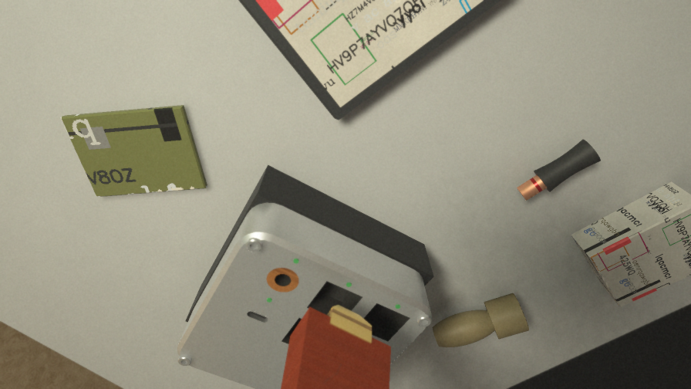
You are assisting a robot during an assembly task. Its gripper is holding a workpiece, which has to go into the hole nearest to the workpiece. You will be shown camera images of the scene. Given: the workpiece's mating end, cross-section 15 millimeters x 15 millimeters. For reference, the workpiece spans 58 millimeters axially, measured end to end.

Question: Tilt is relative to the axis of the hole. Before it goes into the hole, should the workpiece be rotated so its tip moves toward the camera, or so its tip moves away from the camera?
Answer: It should be rotated so its tip moves toward the camera.
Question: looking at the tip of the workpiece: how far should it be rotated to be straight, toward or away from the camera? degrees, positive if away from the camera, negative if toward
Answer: -6°
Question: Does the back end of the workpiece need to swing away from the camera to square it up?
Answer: Yes
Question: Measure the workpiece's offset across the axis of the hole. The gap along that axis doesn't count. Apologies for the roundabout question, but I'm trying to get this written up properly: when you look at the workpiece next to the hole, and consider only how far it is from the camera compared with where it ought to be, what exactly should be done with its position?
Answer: Move it farther from the camera
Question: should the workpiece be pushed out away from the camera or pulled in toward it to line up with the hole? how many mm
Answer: pushed out away from the camera, 5 mm
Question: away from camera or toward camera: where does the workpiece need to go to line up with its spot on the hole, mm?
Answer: away from camera, 5 mm
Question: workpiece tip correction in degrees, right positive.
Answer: -5
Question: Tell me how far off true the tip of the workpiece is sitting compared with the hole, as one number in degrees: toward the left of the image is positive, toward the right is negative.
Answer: -5°
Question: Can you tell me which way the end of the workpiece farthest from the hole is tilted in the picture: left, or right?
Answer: Left
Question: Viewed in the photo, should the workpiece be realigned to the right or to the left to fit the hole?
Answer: Left
